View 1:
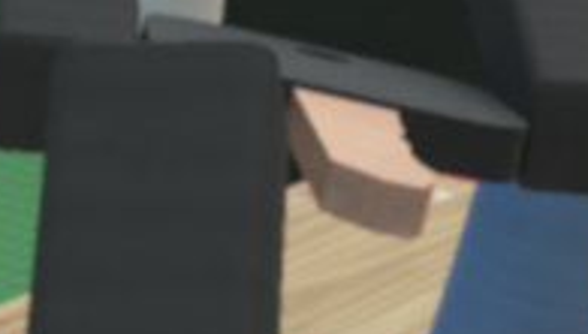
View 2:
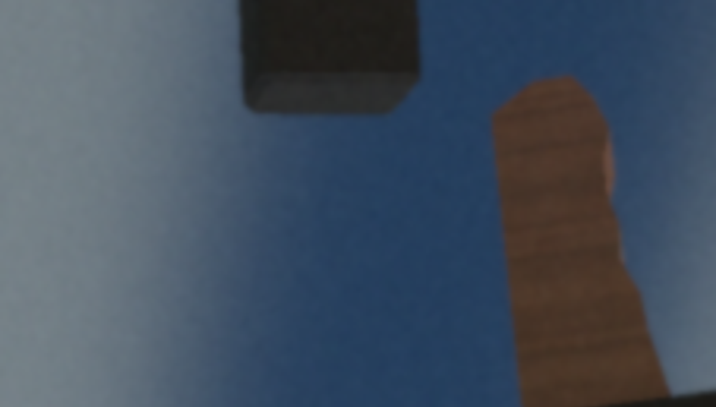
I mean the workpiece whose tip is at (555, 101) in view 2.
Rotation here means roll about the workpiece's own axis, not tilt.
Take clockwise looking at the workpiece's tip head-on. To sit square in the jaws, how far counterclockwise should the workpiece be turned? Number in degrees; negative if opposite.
8
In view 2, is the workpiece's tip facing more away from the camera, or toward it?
Away
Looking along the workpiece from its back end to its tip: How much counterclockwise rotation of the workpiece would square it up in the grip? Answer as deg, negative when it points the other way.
-8
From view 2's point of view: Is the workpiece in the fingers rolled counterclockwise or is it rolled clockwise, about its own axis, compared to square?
Counterclockwise
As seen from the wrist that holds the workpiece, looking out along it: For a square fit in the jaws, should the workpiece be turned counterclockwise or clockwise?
Clockwise
